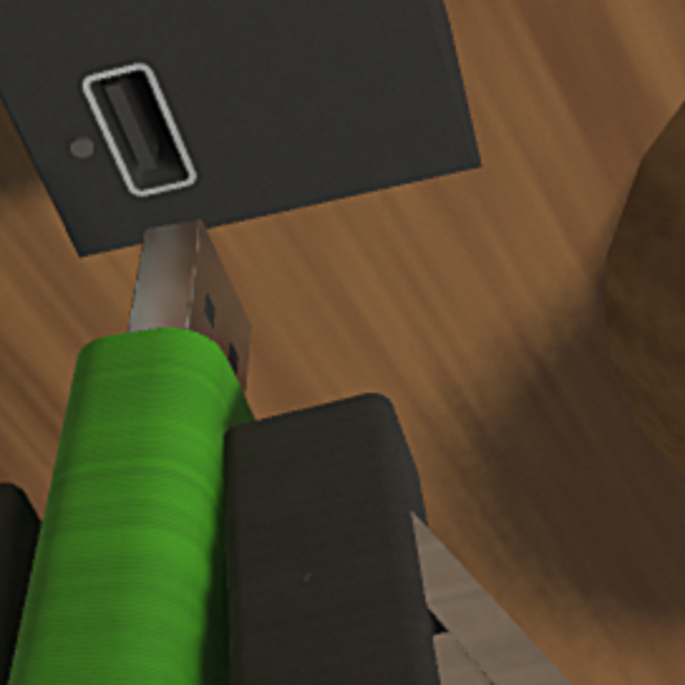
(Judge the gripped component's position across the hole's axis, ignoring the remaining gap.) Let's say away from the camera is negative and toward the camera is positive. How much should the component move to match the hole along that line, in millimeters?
-1.7 mm
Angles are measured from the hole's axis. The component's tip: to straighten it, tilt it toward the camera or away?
Away, by 5°.
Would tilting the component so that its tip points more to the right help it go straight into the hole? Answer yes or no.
no
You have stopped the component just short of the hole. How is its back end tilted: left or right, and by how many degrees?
Left, 4°
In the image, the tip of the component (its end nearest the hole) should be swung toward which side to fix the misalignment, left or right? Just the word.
left
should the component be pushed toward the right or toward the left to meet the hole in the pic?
toward the left
